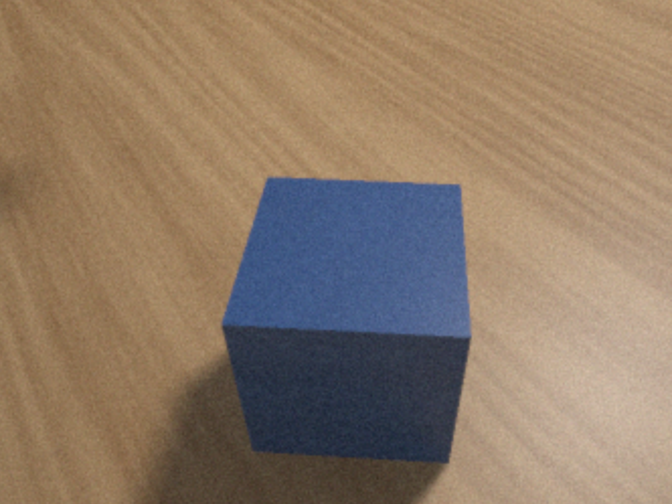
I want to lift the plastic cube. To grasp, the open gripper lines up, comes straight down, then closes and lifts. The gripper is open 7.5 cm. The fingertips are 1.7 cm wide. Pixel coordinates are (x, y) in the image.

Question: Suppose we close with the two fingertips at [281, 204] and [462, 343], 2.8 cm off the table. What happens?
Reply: A finger hits the plastic cube on the way in.
